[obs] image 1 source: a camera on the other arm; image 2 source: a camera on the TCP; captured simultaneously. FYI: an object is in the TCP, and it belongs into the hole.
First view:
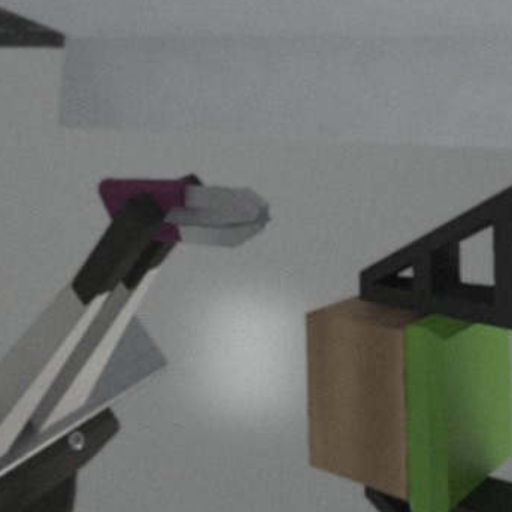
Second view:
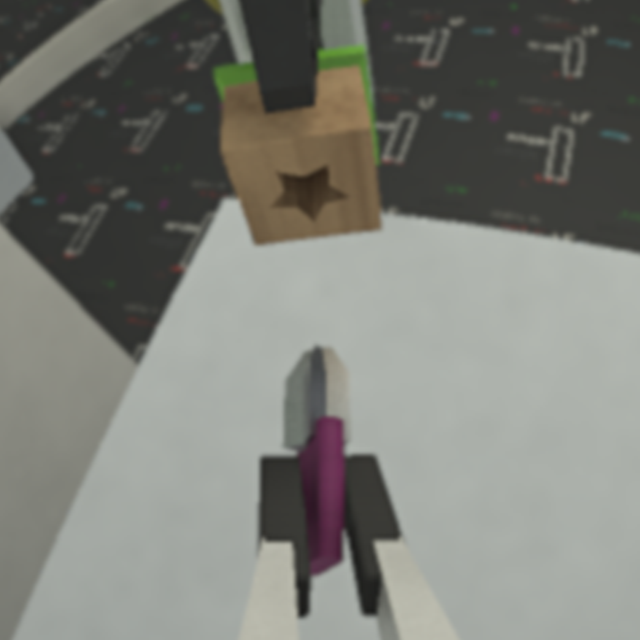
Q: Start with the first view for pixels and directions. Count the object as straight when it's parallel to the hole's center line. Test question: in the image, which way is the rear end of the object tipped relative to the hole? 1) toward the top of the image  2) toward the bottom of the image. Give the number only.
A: 2
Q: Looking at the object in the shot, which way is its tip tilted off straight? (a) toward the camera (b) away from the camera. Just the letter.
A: b
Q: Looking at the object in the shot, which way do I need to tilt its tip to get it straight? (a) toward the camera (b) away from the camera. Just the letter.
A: a
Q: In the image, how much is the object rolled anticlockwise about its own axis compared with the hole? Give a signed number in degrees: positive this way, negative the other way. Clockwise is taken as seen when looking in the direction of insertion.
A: -28
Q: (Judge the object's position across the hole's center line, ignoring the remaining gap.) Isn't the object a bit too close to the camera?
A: Yes
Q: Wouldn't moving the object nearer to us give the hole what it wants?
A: No
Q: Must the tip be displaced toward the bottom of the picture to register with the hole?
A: yes
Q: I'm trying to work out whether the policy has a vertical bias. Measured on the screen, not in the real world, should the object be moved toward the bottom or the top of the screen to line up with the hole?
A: Bottom
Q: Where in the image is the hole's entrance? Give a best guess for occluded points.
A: (346, 369)
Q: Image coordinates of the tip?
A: (263, 215)
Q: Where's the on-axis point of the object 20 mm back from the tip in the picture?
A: (183, 211)
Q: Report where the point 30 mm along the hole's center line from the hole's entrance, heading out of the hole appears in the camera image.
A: (218, 339)
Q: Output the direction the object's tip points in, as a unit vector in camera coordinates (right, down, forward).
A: [0.77, -0.04, -0.64]
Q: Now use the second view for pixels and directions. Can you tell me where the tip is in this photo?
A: (319, 351)
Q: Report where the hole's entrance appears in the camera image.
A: (307, 193)
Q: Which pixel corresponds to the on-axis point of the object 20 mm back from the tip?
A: (319, 450)
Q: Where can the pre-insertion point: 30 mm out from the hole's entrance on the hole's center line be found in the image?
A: (316, 343)
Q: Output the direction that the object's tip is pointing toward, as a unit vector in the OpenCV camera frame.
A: [0.05, -0.88, 0.47]
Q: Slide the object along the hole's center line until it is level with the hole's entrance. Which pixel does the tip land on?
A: (315, 284)
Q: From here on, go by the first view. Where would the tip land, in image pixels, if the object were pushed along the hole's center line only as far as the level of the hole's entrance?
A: (334, 222)
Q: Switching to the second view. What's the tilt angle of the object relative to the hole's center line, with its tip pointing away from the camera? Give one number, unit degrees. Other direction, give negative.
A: 1
